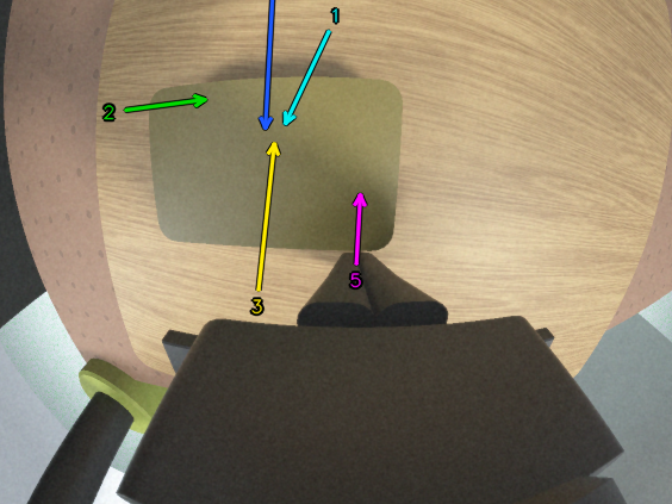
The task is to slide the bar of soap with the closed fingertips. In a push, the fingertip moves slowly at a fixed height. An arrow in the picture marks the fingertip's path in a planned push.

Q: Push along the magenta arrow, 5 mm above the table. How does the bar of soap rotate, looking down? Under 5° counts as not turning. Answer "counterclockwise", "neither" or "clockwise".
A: counterclockwise
